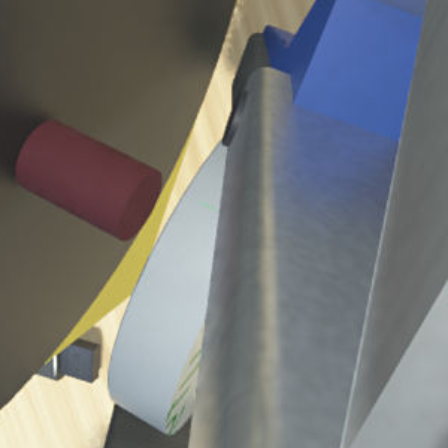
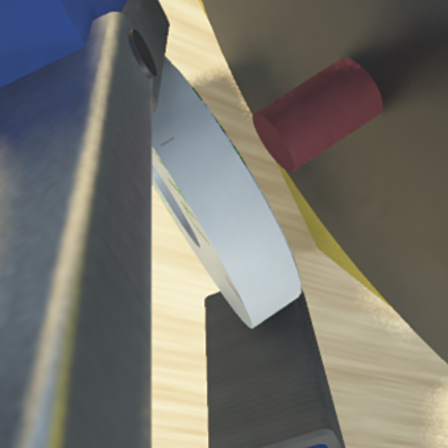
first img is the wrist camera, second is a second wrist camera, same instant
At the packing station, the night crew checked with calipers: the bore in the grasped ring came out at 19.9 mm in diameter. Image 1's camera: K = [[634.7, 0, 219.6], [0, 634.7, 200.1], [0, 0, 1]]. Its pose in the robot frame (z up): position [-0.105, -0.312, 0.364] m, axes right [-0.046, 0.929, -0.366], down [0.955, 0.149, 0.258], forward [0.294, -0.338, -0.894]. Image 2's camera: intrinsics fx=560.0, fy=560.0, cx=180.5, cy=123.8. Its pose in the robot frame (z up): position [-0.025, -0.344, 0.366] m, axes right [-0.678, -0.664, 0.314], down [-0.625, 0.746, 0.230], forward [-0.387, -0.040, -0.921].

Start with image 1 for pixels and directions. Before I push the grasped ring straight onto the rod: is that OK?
Yes. It's lined up and straight, so push it straight on.
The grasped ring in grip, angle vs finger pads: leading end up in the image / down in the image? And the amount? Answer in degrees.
Can't tell exactly from this view: somewhere between 18 deg up and 14 deg down. A closer look or another angle would help.
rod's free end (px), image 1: (141, 206)
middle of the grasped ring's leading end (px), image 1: (201, 252)
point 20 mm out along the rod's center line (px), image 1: (257, 266)
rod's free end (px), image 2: (272, 142)
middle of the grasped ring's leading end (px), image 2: (212, 168)
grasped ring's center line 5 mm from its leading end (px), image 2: (187, 183)
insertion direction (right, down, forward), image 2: [0.84, -0.52, 0.16]
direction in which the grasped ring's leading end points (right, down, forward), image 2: [0.85, -0.51, 0.15]
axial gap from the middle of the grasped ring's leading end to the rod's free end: 11.4 mm
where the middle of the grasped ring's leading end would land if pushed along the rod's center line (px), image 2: (268, 132)
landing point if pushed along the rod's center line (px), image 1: (136, 218)
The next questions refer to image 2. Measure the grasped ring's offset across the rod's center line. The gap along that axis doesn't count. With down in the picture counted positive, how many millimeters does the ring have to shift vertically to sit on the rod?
1.9 mm
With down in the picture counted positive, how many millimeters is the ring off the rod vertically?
-1.9 mm
